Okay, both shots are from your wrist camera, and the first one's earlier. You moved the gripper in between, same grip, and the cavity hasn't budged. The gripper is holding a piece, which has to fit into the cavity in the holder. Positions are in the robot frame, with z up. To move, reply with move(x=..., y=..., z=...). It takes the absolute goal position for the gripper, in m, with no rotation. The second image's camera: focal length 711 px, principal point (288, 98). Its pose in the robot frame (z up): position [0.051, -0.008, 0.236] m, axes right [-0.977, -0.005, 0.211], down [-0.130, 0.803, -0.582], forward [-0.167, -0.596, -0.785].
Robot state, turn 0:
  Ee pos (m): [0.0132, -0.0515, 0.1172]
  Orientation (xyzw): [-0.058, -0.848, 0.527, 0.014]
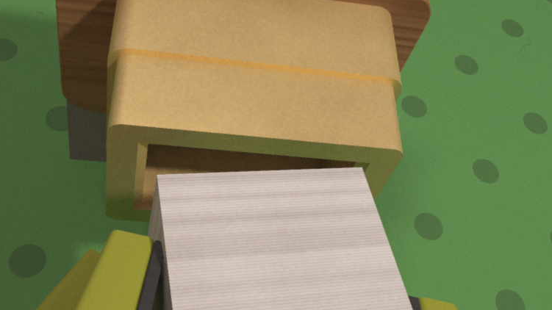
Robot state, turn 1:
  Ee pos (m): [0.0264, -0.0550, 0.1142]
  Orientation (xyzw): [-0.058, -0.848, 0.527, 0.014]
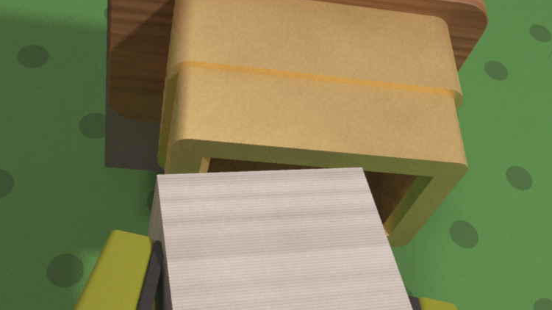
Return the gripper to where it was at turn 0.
move(x=0.0132, y=-0.0515, z=0.1172)

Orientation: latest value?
[-0.058, -0.848, 0.527, 0.014]
